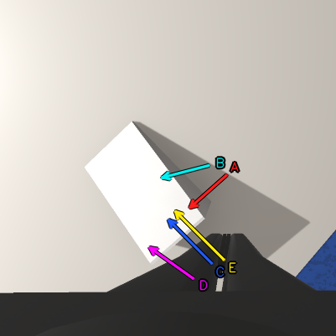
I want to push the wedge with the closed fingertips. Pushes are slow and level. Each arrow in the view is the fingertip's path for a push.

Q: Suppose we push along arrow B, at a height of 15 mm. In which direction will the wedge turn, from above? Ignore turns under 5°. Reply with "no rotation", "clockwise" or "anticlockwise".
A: anticlockwise
